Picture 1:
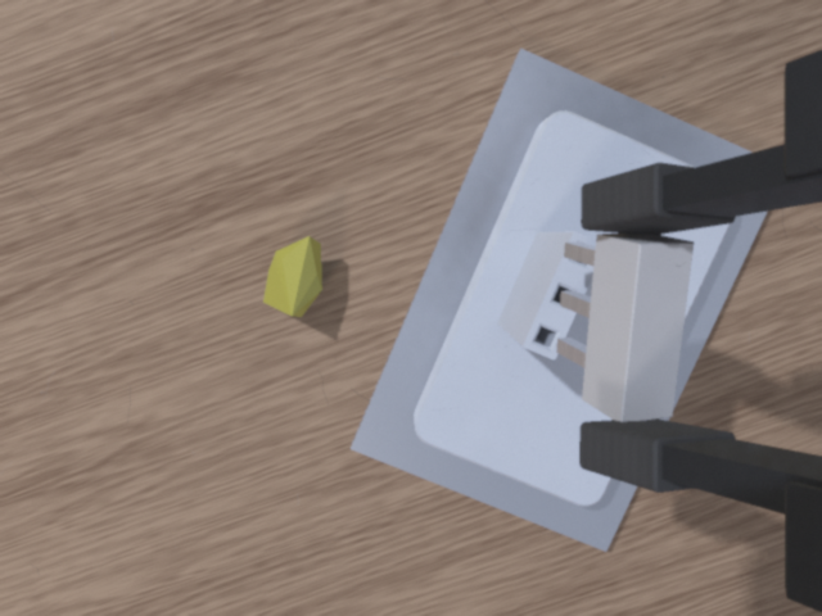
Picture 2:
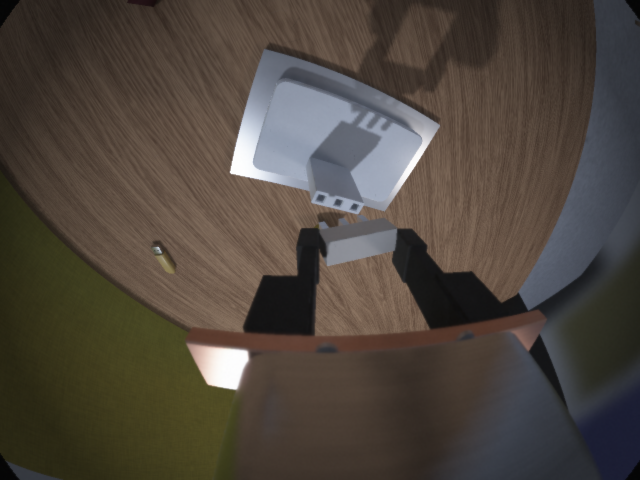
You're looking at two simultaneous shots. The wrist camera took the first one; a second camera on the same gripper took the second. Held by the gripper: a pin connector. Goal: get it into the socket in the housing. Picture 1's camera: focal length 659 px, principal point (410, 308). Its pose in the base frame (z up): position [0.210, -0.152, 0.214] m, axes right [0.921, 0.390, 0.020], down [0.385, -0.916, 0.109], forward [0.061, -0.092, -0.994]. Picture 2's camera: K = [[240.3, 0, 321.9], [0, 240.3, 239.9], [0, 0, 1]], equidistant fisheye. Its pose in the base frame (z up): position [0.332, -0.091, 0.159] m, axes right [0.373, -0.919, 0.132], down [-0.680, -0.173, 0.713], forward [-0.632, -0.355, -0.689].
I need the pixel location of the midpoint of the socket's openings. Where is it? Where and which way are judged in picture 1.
(564, 296)
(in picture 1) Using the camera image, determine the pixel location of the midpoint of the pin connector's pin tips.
(566, 298)
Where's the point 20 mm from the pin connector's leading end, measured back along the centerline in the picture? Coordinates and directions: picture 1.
(617, 318)
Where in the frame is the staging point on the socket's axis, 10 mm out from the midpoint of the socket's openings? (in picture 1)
(574, 300)
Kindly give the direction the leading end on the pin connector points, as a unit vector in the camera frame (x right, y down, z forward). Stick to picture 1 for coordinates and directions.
[-0.33, -0.24, 0.91]
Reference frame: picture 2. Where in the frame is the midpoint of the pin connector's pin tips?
(341, 221)
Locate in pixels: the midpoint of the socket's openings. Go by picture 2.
(338, 203)
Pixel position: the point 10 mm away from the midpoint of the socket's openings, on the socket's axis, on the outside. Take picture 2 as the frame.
(341, 213)
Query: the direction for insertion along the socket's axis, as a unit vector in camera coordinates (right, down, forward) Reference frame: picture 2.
[-0.13, -0.71, 0.69]
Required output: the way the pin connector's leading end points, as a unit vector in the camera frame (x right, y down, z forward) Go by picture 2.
[-0.26, -0.44, 0.86]
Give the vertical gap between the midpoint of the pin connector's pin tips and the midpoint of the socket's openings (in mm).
14.0
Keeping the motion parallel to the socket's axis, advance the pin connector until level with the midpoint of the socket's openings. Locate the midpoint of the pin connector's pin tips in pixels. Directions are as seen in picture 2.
(337, 206)
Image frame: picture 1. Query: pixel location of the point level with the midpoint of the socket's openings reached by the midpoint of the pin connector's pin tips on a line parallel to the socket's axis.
(553, 293)
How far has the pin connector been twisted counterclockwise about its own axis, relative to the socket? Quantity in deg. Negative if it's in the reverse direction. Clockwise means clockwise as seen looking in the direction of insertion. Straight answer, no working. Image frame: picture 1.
23
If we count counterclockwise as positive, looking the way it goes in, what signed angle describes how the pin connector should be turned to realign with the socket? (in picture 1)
-23°
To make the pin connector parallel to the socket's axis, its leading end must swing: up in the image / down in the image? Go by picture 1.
down
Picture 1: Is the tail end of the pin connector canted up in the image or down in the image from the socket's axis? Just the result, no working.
down
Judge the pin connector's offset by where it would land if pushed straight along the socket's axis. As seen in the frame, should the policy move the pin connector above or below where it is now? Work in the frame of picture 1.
Below
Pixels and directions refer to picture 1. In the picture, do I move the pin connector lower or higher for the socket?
Move it lower in the picture.
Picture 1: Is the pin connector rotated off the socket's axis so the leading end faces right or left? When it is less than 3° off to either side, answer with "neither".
left
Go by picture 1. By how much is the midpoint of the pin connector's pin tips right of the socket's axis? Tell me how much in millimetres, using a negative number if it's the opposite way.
-2.9
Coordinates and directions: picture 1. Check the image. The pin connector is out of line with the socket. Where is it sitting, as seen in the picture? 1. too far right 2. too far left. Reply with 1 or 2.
2
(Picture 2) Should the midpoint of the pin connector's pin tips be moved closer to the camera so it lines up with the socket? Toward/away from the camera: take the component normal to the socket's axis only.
yes
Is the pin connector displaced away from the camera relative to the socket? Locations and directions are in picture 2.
Yes
